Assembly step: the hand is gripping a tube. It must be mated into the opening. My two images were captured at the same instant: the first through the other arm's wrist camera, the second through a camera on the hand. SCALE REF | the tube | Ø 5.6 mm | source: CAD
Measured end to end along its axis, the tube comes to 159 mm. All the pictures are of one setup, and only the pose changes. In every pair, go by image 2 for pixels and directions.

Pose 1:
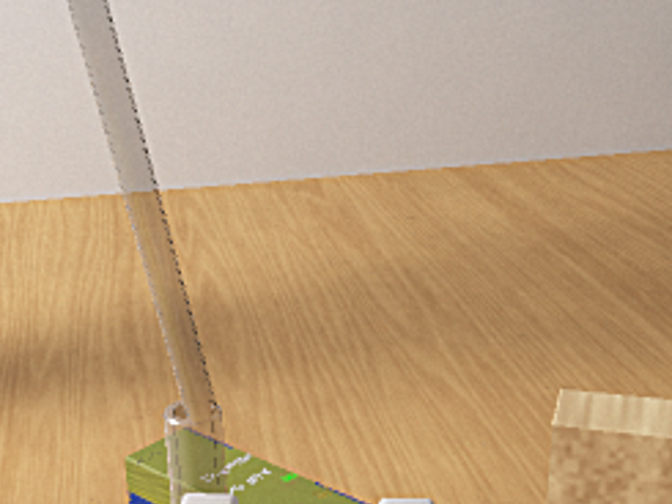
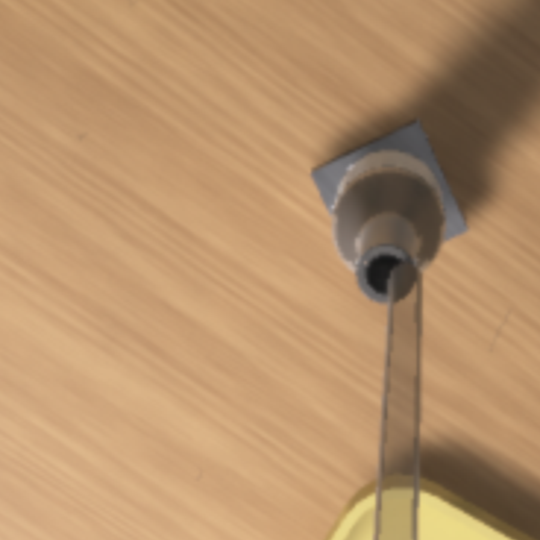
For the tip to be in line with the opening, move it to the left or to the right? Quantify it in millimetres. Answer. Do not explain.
Left, 3.4 mm
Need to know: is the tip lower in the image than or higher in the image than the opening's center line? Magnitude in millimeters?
Lower, 0.5 mm
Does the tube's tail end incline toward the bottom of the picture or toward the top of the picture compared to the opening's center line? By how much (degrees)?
Down, 11.2°
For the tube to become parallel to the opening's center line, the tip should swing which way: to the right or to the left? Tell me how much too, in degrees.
Left, 1.0°
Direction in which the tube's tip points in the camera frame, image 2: [0.03, -0.48, 0.88]

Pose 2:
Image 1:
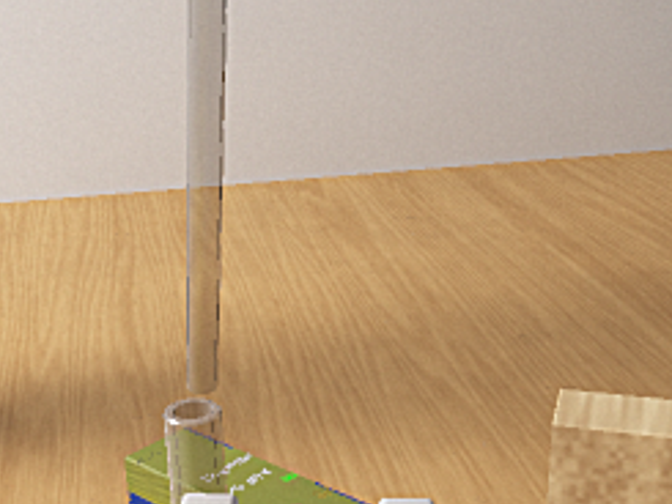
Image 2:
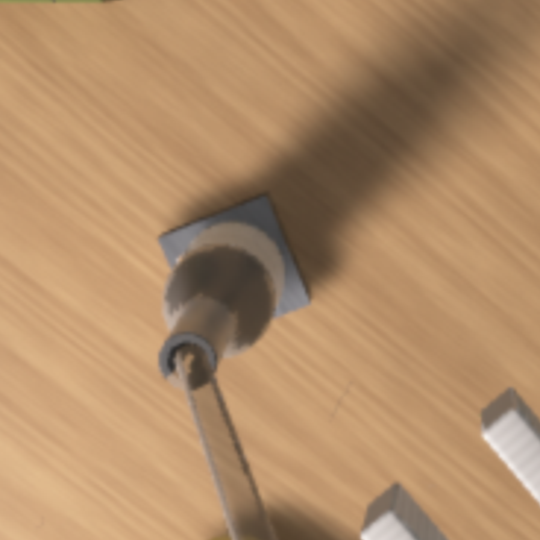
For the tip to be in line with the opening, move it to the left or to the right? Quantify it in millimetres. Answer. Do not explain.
Left, 1.3 mm
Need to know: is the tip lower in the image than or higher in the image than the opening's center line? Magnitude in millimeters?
Higher, 1.5 mm
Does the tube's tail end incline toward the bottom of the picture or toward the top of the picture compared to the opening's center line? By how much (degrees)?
Down, 5.8°
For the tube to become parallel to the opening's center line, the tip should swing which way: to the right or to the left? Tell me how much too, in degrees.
Right, 12.7°
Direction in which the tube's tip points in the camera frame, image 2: [-0.21, -0.39, 0.90]
